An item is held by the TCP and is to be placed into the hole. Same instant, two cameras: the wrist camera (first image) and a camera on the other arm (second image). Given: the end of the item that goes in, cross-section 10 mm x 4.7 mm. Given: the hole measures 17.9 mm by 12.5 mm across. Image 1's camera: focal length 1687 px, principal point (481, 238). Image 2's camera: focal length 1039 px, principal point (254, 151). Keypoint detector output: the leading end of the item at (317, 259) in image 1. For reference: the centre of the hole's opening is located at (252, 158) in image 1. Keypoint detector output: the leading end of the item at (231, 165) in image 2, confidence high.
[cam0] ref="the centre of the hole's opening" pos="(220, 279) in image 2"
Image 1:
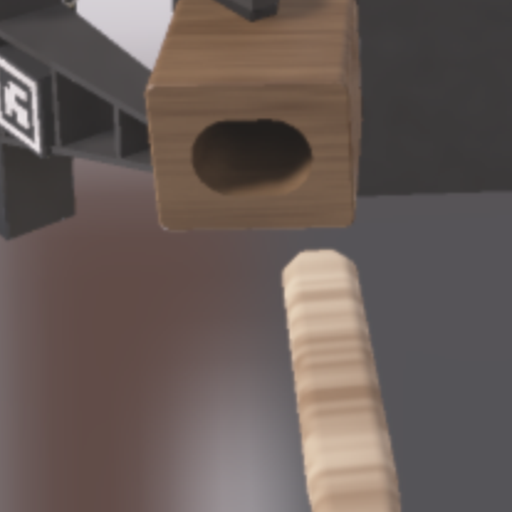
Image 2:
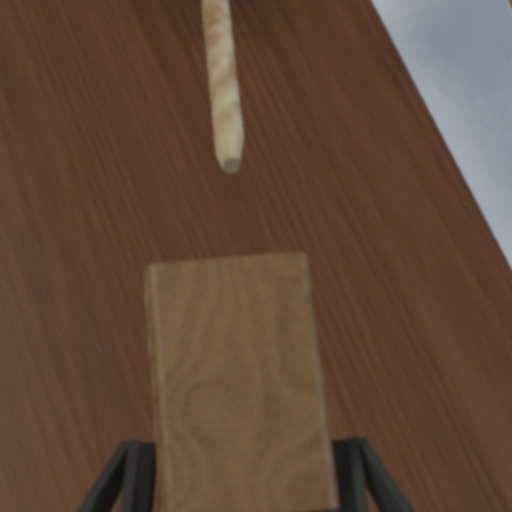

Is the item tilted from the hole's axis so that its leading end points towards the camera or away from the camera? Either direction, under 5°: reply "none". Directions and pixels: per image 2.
towards

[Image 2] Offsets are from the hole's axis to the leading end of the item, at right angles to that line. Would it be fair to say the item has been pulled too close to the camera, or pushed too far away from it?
pushed

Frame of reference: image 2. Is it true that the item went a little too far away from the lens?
Yes
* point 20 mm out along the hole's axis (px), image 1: (239, 220)
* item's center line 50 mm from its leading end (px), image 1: (351, 478)
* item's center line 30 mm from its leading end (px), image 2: (217, 24)
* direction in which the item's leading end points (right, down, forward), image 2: [0.10, 0.88, -0.46]
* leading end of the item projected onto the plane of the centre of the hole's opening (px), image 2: (245, 292)
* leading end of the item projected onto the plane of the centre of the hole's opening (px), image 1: (325, 185)

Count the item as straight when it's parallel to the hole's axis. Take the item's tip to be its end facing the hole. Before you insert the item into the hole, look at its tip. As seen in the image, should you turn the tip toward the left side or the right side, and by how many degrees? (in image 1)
The right side, 7.3 degrees
